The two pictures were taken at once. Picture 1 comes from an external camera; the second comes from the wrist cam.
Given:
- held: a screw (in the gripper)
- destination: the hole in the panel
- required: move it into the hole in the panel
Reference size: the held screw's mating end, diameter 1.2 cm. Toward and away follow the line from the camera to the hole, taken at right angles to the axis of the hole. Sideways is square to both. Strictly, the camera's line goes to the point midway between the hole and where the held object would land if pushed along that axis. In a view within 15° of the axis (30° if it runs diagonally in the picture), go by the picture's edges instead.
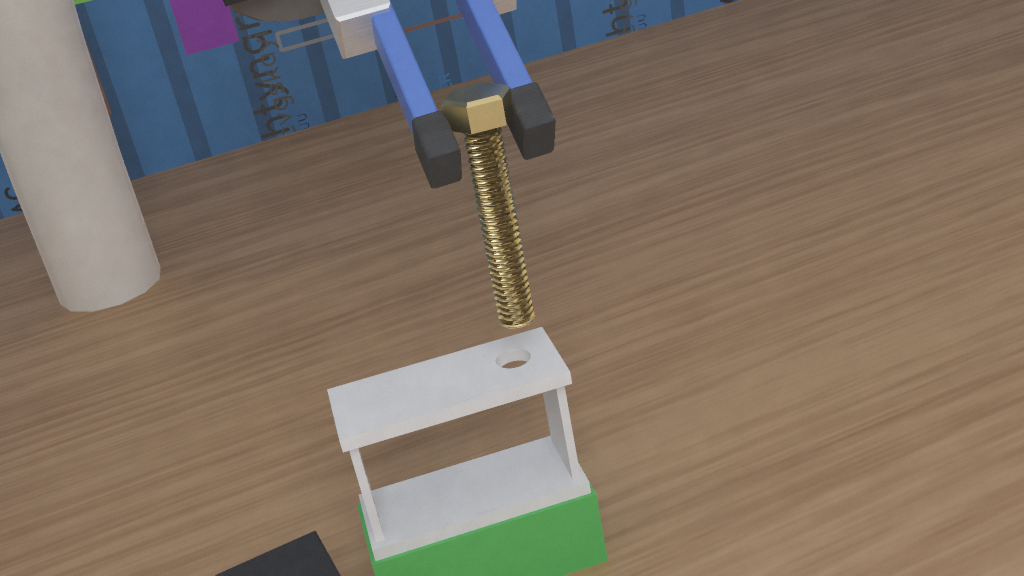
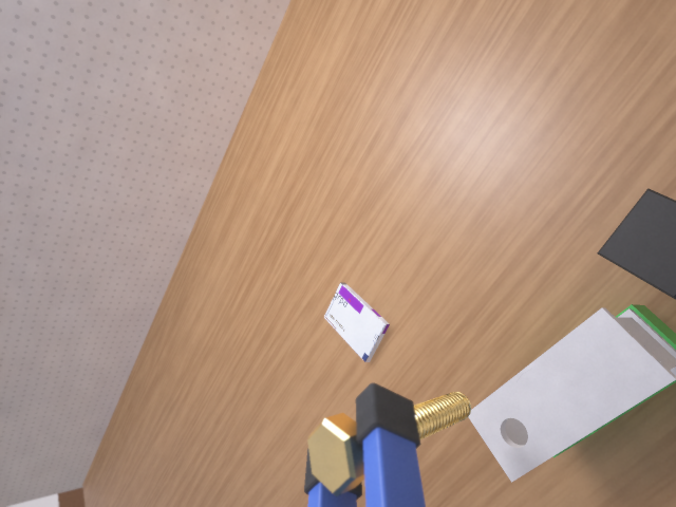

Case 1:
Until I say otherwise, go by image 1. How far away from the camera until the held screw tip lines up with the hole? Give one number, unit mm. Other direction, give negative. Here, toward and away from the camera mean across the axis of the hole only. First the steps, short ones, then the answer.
Image 1: tip at [517, 320], hole at [513, 358]
Image 2: tip at [459, 405], hole at [513, 432]
Let g be the gap along the axis, d the offset away from image 1's camera, and s the offset to the right in image 1
s ≈ 3.8 mm
In image 1 it looks 11.8 mm out along the axis: 0.85 g + 0.53 d = 11.8
In image 2 it looks -17.9 mm across the axis (down is positive): 1.0 d - 0.05 s = -17.9
Solving: g = 24.9 mm, d = -17.7 mm
=> 17.7

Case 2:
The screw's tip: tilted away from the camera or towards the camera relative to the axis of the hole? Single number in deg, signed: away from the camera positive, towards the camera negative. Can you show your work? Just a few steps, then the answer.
If it were straight, the screw would be seen about 60° from end-on
It's seen about 62° from end-on
Its tail end leans 62 - 60 = 2° away from the camera, so its tip points towards the camera
=> -2
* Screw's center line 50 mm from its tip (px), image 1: [490, 177]
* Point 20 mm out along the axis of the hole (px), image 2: [493, 442]
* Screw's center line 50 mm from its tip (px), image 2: [385, 434]
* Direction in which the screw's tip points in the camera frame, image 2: [0.70, 0.07, 0.71]
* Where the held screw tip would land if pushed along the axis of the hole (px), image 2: [486, 397]
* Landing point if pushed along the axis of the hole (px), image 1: [529, 383]

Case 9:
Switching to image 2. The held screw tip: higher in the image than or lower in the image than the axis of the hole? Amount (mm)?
Higher, 17.6 mm

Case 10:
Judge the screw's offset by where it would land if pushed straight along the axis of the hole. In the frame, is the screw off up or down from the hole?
up
